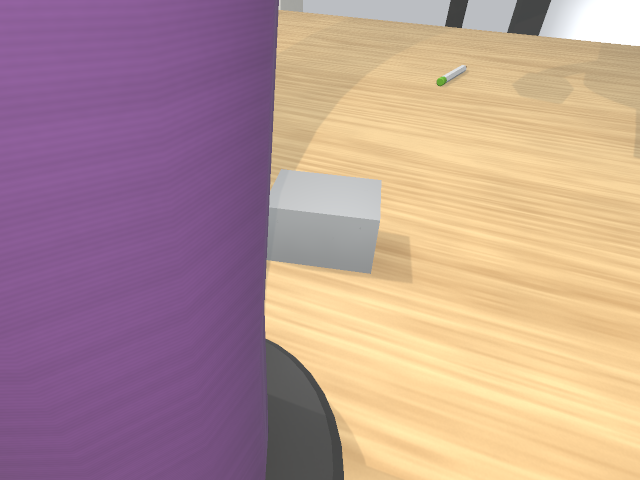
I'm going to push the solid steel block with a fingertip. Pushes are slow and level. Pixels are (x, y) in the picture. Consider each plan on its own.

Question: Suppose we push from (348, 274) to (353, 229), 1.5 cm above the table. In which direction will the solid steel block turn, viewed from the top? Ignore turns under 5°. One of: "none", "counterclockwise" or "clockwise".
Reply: counterclockwise

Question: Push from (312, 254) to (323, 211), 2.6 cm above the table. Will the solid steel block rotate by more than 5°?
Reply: No

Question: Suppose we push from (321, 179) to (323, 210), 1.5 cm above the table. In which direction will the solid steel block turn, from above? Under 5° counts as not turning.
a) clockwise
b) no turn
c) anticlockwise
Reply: b

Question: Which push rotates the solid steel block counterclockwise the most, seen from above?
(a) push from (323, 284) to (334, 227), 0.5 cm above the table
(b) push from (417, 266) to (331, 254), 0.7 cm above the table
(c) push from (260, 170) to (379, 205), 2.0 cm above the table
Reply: (a)
